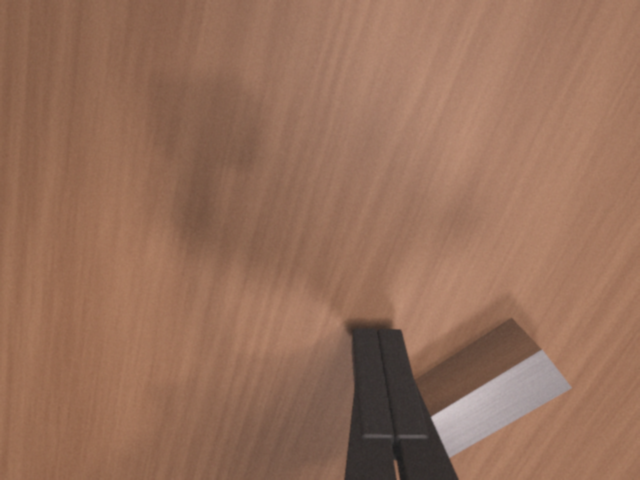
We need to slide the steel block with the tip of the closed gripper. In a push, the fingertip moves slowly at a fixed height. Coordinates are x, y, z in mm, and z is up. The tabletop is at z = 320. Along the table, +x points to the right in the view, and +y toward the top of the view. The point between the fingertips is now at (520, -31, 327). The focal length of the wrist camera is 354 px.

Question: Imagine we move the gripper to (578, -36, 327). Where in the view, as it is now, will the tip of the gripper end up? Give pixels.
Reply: (523, 352)

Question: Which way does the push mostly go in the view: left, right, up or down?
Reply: right

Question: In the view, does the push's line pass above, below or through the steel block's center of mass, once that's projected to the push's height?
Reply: Above it

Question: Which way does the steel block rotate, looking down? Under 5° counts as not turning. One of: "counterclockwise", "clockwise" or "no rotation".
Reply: clockwise
